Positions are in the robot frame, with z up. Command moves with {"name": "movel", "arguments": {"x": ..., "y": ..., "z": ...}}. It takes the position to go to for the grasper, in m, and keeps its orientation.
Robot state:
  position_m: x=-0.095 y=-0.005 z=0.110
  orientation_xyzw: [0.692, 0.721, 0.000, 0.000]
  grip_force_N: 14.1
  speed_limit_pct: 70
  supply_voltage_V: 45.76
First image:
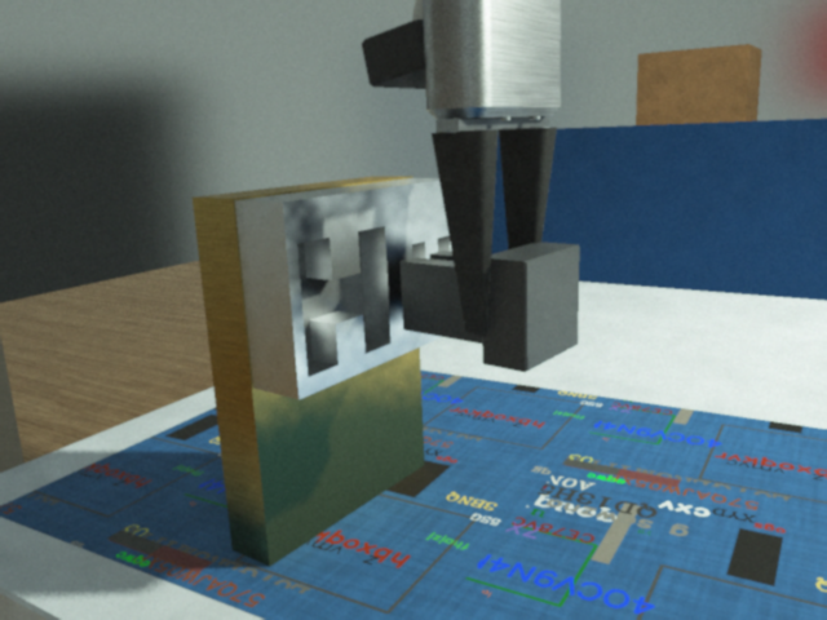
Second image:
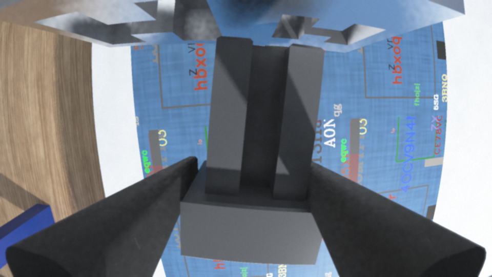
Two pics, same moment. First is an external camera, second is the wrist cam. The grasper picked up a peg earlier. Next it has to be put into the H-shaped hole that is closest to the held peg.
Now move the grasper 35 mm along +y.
{"name": "movel", "arguments": {"x": -0.095, "y": 0.030, "z": 0.110}}
